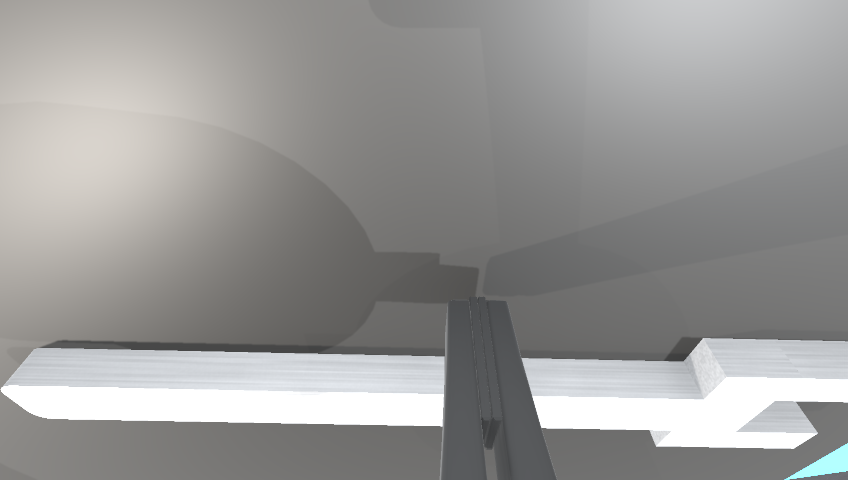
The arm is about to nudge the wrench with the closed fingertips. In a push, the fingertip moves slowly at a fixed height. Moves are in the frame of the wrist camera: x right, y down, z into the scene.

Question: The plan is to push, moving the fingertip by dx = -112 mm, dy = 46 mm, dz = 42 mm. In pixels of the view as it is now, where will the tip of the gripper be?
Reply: [153, 419]

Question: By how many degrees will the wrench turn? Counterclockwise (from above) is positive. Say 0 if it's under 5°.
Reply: 12
